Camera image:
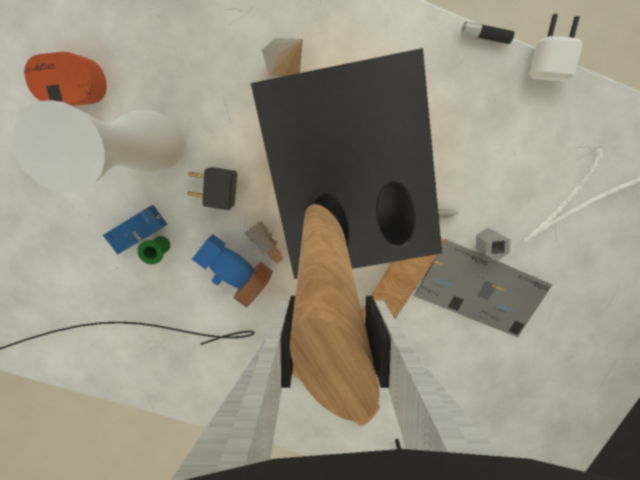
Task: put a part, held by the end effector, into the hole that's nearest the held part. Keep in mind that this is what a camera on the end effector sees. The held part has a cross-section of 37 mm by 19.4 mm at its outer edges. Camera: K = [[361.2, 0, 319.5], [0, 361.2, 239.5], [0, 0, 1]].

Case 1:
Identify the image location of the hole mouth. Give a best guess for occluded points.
(330, 227)
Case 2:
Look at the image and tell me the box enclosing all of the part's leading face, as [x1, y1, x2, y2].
[304, 204, 345, 259]
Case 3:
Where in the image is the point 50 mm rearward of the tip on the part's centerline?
(327, 266)
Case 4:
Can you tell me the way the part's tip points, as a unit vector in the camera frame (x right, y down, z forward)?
[-0.01, -0.33, 0.95]
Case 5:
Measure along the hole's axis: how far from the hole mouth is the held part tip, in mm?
Hard to tell from nearly end-on: about 0 to 16 mm. A side view would settle it.
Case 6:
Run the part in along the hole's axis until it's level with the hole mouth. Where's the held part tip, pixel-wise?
(325, 229)
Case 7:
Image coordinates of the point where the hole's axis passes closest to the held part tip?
(330, 230)
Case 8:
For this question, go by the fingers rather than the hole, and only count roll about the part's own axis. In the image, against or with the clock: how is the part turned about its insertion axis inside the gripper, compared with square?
against the clock
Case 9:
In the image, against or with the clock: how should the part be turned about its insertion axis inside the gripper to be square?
with the clock
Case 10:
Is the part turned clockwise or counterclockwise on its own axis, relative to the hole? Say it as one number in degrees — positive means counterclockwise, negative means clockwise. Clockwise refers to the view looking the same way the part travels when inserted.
+17
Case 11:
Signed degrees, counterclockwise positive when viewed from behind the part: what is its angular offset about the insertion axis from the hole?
+17
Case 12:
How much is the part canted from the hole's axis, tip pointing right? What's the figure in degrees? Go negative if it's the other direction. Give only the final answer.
-1
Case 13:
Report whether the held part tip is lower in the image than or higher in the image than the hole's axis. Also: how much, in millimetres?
Lower, 1.2 mm
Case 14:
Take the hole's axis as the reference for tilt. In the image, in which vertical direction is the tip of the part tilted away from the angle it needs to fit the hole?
Up
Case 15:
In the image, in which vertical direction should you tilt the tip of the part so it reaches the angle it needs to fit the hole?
Down
